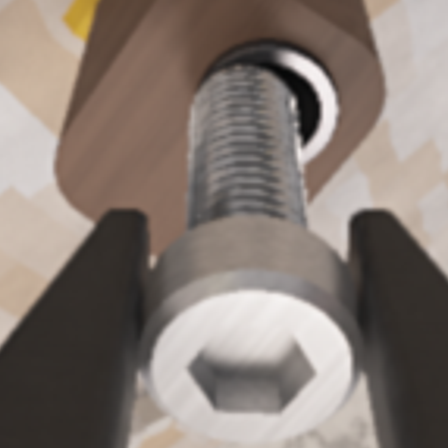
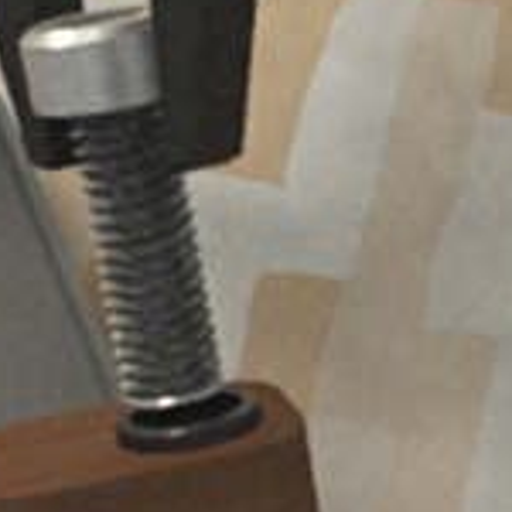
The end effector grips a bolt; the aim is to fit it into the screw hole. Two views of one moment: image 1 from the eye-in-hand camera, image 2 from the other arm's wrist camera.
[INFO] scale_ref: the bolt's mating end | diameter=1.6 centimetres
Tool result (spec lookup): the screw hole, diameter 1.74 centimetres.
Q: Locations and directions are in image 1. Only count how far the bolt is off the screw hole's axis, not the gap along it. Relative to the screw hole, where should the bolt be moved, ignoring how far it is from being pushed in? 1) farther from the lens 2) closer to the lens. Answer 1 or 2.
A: 1
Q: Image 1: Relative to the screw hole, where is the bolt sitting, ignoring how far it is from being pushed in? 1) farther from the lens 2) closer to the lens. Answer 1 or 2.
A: 2
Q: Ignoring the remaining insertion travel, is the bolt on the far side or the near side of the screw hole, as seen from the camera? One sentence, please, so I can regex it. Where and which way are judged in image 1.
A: It is on the near side.
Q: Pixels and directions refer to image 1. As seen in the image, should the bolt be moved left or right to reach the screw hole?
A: Right
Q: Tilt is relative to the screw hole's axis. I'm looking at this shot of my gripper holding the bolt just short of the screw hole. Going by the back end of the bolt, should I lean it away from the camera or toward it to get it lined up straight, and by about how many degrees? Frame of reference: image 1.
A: Toward the camera, 2°
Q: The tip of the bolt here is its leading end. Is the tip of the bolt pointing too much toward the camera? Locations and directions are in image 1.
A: Yes
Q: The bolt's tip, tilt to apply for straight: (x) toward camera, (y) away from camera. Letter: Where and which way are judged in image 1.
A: y
